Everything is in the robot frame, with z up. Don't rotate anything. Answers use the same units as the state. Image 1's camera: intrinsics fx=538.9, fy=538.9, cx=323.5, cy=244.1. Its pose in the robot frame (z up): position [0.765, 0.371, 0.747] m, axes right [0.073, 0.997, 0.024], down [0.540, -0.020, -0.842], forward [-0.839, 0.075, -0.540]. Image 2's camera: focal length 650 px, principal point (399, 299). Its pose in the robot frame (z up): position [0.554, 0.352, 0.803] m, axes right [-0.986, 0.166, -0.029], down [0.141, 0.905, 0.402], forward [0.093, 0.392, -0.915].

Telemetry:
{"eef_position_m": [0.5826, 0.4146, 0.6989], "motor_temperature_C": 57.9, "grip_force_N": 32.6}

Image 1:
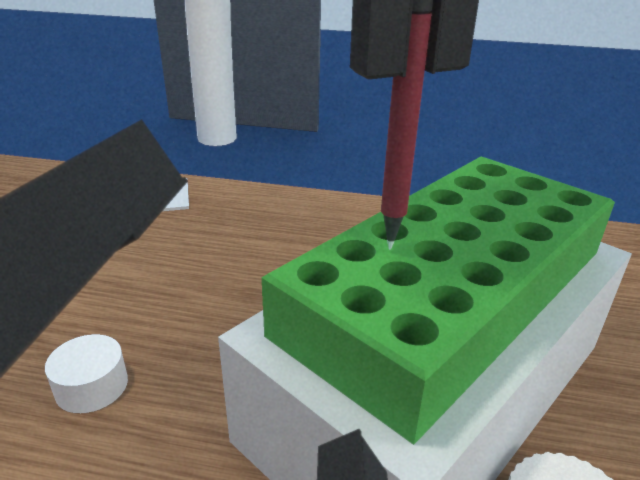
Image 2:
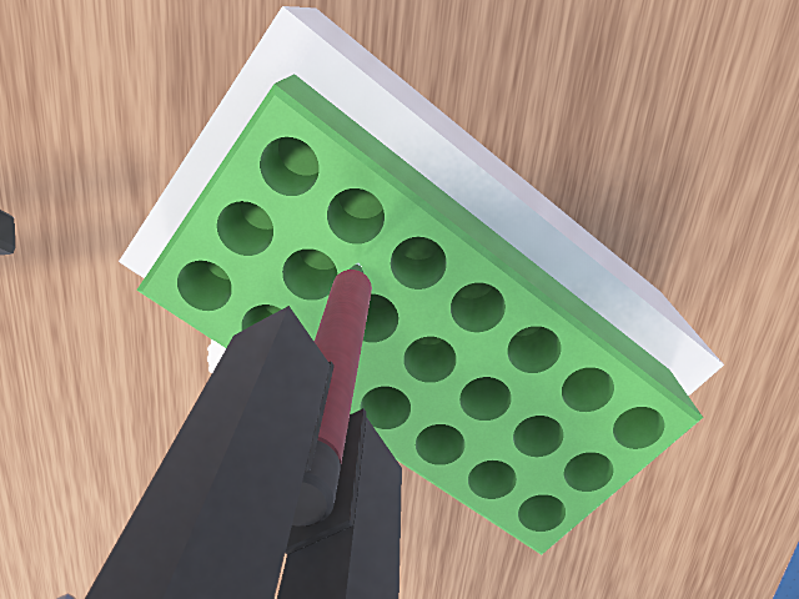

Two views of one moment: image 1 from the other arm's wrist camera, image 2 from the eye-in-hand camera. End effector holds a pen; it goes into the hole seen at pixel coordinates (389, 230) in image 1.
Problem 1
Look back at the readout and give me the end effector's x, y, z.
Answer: [0.5826, 0.4146, 0.6989]

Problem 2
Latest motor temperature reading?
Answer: 57.9 C
